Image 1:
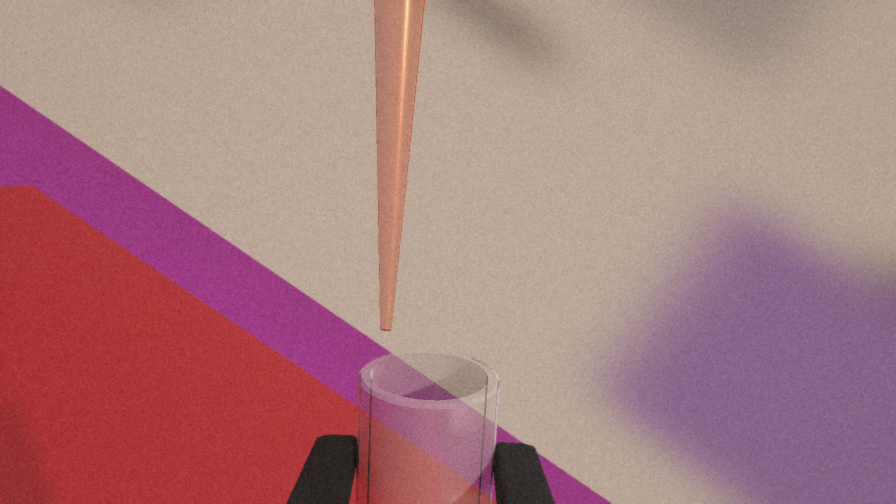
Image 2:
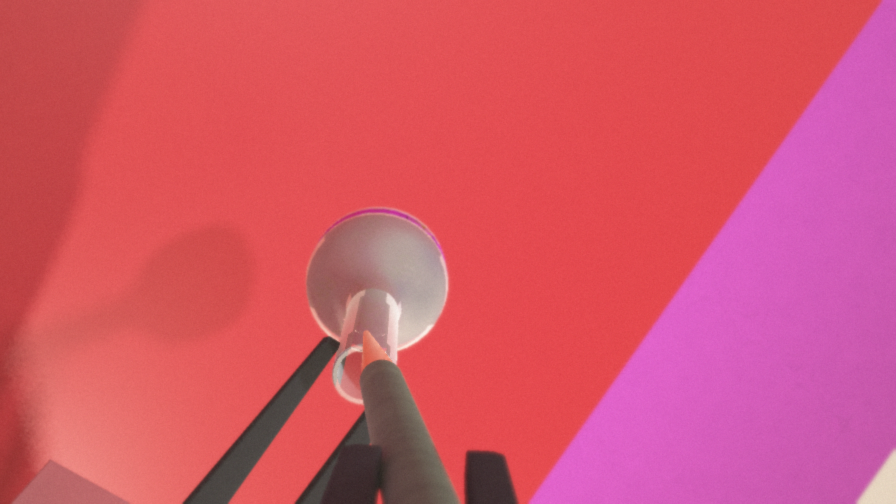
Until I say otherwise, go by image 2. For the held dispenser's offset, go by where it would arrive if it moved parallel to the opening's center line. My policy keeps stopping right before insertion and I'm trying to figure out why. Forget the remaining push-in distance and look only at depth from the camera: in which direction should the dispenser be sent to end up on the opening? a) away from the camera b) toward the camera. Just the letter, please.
a
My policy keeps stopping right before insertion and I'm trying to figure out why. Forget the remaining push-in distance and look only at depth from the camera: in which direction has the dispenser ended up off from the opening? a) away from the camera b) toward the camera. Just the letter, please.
b
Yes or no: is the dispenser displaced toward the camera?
Yes
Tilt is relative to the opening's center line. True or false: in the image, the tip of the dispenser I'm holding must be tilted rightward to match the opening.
True
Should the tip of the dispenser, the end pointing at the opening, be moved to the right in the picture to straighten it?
Yes
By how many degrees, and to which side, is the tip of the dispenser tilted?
5° to the left
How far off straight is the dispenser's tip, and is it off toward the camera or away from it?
11°, away from the camera
